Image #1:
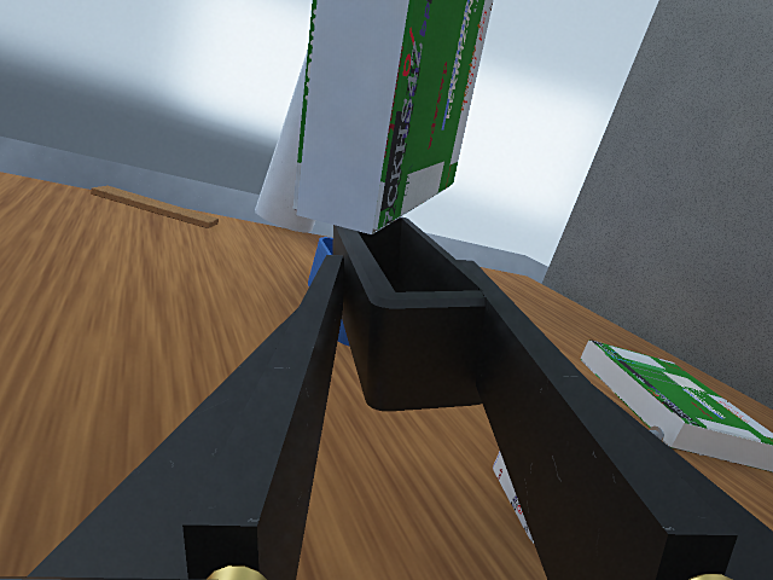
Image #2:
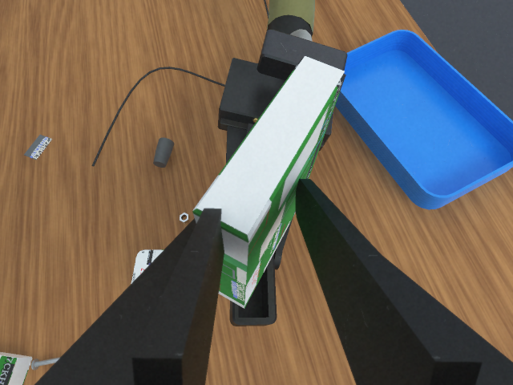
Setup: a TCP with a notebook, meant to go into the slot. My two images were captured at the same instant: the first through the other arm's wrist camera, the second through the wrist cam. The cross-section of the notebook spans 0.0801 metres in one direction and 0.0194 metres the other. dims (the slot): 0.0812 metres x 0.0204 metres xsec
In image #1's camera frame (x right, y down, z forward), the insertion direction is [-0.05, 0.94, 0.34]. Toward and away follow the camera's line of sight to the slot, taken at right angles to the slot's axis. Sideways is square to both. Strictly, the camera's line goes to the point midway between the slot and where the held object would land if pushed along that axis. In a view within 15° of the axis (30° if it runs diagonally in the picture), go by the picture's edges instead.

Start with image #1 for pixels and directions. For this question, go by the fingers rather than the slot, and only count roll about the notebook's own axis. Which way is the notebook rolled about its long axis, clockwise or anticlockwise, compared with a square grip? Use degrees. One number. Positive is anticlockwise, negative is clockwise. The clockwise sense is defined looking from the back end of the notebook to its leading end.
-27.8
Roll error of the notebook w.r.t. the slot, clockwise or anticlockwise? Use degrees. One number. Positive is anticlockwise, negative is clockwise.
-30.0
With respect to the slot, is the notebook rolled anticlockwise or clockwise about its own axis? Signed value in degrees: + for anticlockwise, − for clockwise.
-30.0
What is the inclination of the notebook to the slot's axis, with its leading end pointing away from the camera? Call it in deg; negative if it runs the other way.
2.7
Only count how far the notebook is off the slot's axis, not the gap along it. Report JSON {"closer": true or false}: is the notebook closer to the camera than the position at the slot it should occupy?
{"closer": true}
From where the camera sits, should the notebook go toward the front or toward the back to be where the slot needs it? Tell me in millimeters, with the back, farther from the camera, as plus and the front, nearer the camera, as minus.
+3.8 mm
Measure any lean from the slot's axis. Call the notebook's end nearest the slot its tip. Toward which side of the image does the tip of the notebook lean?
Left
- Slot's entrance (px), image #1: (399, 245)
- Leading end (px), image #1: (392, 197)
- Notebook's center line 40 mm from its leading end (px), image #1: (419, 41)
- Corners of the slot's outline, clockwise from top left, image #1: (348, 217), (401, 218), (482, 290), (395, 292)
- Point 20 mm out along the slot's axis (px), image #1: (403, 177)
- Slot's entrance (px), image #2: (252, 256)
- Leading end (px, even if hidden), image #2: (260, 247)
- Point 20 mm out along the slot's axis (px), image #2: (256, 249)
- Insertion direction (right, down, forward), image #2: [-0.15, 0.42, 0.90]
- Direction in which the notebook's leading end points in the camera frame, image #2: [-0.04, 0.48, 0.88]
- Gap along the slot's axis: 14.8 mm
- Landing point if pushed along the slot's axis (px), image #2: (257, 252)
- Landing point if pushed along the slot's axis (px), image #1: (389, 247)
